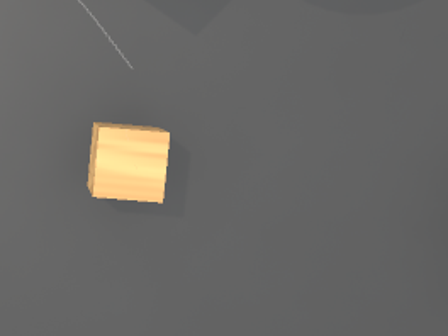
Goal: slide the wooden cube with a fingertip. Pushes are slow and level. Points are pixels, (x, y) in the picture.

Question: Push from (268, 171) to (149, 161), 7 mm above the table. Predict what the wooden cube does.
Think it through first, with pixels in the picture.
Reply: In the picture, it goes mostly left.
The center of mass is at (126, 160).
The push's line passes through the center of mass.
Pushing left, through the center of mass, slides it with almost no turn.
Answer: It slides along with almost no turn.
